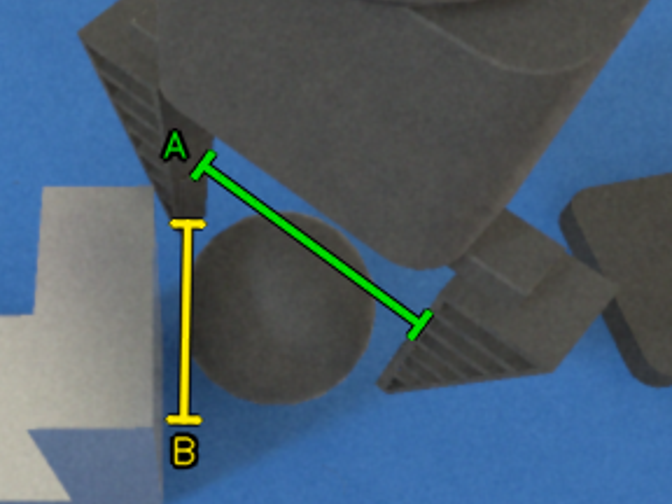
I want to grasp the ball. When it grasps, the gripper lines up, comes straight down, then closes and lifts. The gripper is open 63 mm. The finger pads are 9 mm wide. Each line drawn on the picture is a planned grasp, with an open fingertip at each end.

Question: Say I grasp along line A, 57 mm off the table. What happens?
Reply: The fingers miss it, and close on air.
